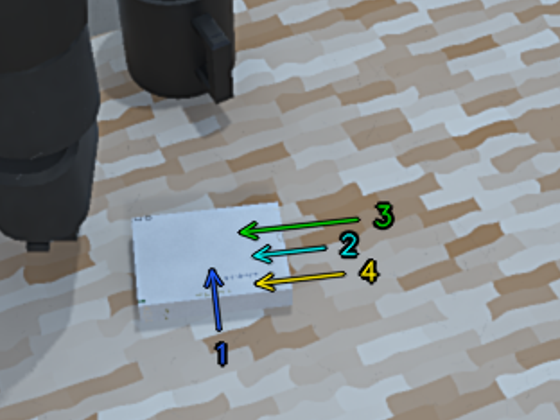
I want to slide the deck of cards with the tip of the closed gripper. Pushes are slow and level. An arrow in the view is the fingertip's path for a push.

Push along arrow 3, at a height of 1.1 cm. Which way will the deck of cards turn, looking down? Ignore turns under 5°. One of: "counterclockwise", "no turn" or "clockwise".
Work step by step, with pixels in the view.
The push goes from [357, 219] to [241, 232].
In the view, it goes mostly left.
The center of mass is at [210, 261].
The push's line passes above the center of mass.
Pushing left, above the center of mass, turns it counterclockwise.
Answer: counterclockwise
